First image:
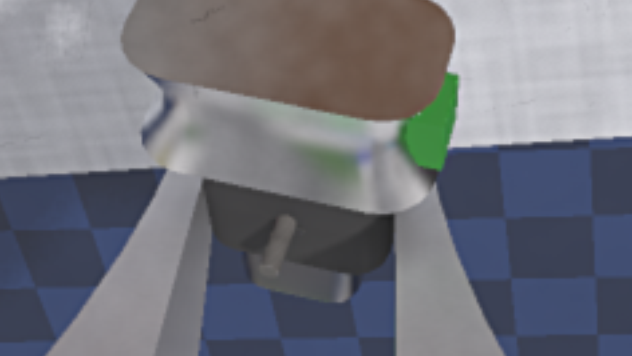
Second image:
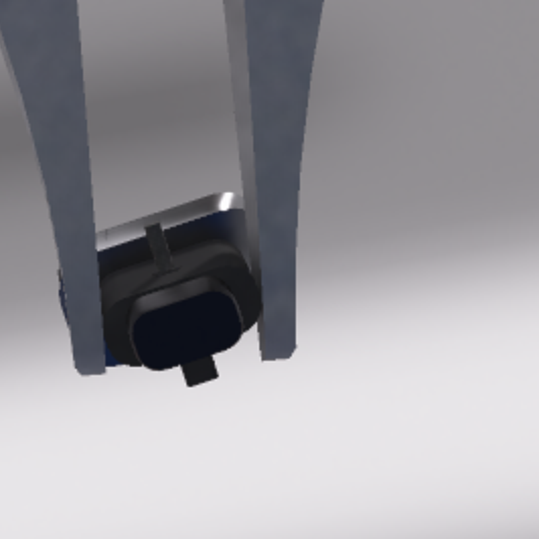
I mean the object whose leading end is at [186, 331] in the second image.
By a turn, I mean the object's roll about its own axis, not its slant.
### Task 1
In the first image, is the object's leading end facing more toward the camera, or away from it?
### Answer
away
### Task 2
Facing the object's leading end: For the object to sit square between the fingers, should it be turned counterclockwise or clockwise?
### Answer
clockwise
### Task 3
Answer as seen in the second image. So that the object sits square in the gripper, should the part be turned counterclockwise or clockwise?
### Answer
clockwise
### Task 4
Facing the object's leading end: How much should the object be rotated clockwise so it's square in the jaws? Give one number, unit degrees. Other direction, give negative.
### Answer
14.1
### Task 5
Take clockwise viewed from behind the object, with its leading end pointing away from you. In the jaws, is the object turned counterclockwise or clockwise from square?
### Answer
clockwise
